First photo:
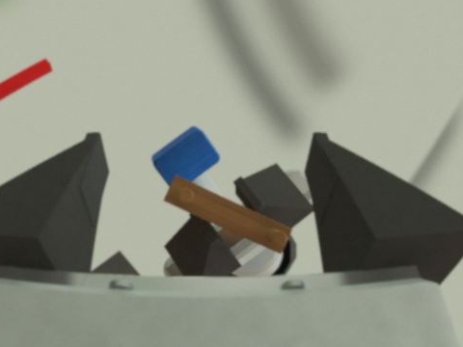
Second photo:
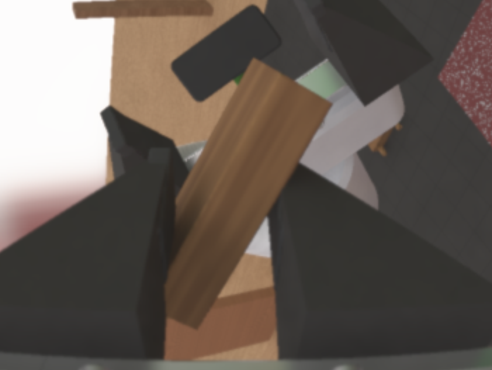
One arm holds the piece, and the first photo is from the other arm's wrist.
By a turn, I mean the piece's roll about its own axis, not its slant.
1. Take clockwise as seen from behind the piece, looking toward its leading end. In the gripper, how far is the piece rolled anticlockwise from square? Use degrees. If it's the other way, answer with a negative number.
-28.5
